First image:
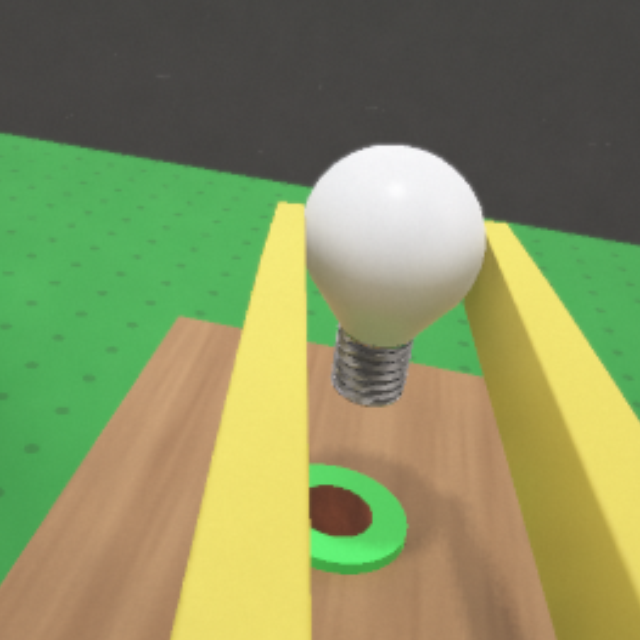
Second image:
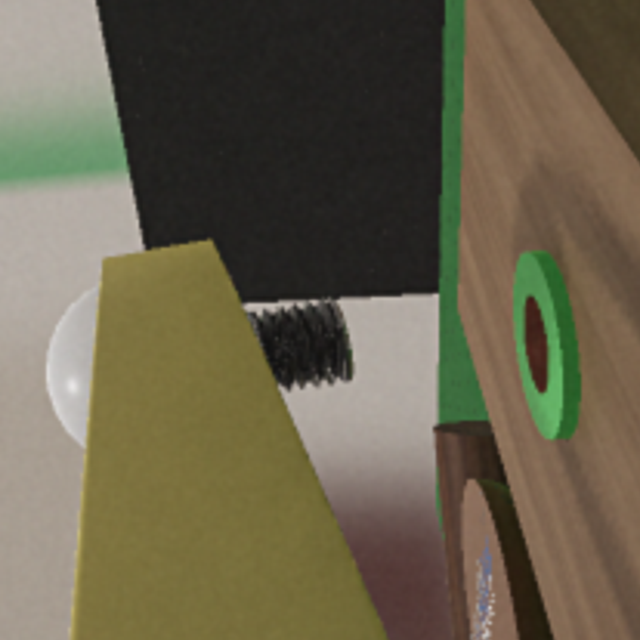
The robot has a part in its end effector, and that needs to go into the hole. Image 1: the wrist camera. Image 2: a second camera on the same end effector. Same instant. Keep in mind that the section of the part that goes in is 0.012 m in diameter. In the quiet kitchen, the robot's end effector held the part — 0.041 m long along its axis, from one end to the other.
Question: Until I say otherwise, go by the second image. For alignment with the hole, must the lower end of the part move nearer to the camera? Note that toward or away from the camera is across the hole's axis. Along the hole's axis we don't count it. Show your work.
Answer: The second image: leading end at (342, 339), hole at (535, 344)
The first image: leading end at (367, 383), hole at (334, 510)
Let g be the gap along the axis, d the offset away from the second image's camera, and s the offset downward in the second image
s ≈ -1.5 mm
In the second image it looks 23.2 mm out along the axis: 0.98 g + 0.21 d = 23.2
In the first image it looks 2.0 mm across the axis (right is positive): -0.66 d - 0.75 s = 2.0
Solving: g = 24.0 mm, d = -1.3 mm
So: no

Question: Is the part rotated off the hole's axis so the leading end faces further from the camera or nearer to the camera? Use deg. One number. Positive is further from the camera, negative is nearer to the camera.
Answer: +8

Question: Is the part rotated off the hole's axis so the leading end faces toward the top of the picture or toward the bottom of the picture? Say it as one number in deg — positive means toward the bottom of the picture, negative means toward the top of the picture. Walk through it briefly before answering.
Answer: Leading end at (342, 339)
30 mm back along its center line: (124, 373)
If it were straight, that would be at (125, 348)
The difference has a component of 24.8 px toward the bottom of the picture
At about 7.11 px/mm, that's 24.8 / 7.11 = 3.5 mm
Its back end leans asin(3.5 / 30) = 7° that way, so its leading end points toward the top of the picture
So: -7
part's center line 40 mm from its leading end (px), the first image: (404, 159)
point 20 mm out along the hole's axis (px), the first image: (351, 403)
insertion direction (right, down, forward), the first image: [-0.11, 0.97, 0.23]
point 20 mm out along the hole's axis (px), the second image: (373, 349)
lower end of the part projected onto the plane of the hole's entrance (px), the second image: (536, 332)
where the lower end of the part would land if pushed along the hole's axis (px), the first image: (346, 512)
